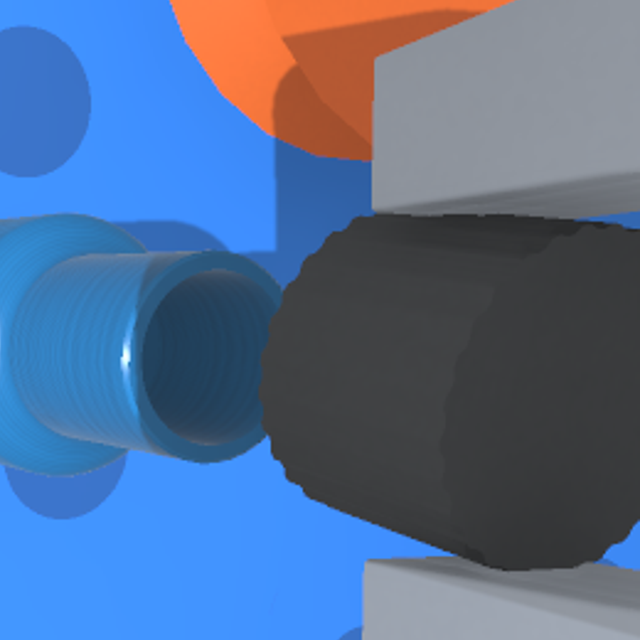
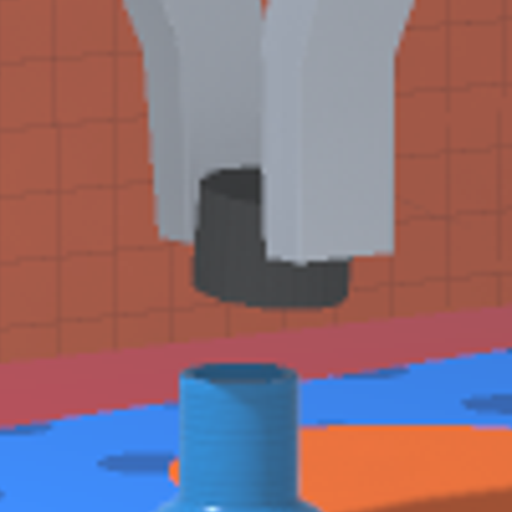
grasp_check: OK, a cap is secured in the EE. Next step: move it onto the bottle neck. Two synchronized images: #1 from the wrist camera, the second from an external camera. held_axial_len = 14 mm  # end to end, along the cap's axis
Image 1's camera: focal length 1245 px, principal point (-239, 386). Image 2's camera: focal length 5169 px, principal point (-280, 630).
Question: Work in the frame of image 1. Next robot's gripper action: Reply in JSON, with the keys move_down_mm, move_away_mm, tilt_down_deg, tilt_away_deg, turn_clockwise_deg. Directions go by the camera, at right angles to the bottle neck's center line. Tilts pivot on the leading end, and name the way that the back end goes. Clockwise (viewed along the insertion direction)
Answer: {"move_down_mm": 0.6, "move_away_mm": -4.7, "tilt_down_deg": -7, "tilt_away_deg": -3, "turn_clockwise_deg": 0}
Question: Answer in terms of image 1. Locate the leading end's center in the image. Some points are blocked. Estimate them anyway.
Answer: (382, 361)
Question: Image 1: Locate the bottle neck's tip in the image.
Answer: (216, 357)
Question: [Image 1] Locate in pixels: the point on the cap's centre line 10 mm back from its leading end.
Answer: (518, 392)
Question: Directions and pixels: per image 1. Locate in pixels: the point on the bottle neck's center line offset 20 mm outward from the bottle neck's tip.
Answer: (444, 376)
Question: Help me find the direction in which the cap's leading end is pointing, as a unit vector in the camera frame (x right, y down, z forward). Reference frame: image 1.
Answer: [-0.35, -0.20, 0.91]
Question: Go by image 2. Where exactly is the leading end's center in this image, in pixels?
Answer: (269, 288)
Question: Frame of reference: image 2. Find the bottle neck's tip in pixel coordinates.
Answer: (238, 373)
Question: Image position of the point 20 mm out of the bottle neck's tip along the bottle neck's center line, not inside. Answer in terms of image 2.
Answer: (239, 222)
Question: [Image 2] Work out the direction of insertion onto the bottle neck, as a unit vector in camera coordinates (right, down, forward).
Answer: [0.02, 0.97, 0.24]
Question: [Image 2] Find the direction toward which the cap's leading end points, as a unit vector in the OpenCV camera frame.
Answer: [-0.06, 0.94, 0.33]
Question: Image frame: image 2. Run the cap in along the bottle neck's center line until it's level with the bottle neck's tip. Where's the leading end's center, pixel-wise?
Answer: (268, 369)
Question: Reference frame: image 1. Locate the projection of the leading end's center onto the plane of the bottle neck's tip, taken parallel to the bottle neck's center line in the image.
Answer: (268, 353)
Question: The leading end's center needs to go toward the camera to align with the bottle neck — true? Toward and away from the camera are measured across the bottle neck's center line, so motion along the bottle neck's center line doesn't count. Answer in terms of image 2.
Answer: Yes
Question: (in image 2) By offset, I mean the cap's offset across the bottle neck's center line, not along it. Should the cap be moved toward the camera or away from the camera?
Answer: toward the camera
